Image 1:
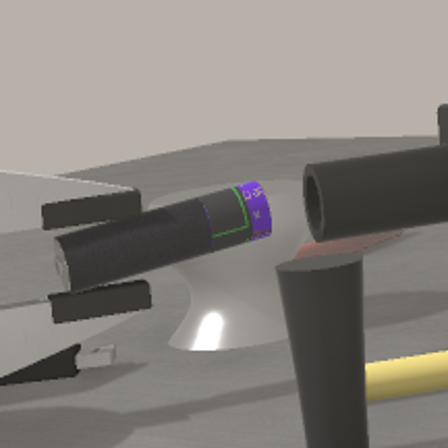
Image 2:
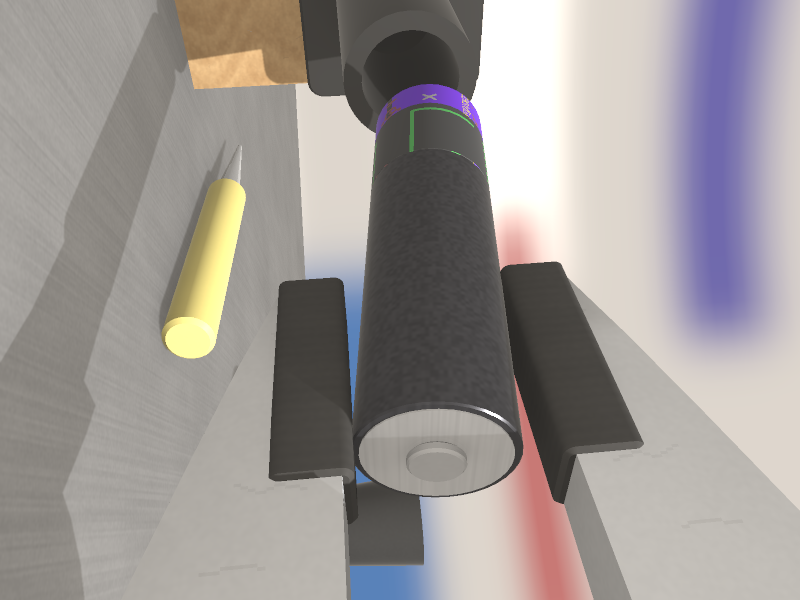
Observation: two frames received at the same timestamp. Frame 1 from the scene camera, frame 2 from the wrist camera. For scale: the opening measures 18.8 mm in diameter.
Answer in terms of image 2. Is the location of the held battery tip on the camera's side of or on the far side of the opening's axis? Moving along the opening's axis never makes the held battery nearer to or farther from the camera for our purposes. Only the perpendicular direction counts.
far side
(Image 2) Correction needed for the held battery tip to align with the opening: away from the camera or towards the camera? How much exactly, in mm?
2.5 mm towards
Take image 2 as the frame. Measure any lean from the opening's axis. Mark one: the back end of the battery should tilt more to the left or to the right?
right
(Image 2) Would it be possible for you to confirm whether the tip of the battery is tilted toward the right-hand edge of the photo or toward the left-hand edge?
It is tilted toward the right-hand edge.
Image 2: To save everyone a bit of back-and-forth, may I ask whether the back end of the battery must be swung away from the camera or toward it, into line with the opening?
Toward
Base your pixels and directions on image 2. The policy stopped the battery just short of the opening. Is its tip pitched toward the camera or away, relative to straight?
Its tip is pitched toward the camera.
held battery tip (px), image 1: [262, 208]
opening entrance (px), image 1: [313, 203]
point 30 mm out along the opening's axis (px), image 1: [221, 217]
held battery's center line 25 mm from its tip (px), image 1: [187, 229]
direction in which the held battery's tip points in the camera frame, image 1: [0.87, -0.21, 0.44]
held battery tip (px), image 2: [428, 131]
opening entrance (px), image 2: [410, 79]
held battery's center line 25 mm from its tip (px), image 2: [430, 220]
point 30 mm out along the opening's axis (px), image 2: [431, 156]
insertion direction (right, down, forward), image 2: [-0.10, -0.64, 0.76]
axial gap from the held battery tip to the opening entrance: 17.3 mm
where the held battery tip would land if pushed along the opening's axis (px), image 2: [416, 90]
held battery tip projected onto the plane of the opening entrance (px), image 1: [314, 200]
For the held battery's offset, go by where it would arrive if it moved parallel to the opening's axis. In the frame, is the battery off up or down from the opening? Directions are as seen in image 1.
up
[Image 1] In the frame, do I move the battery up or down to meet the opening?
down
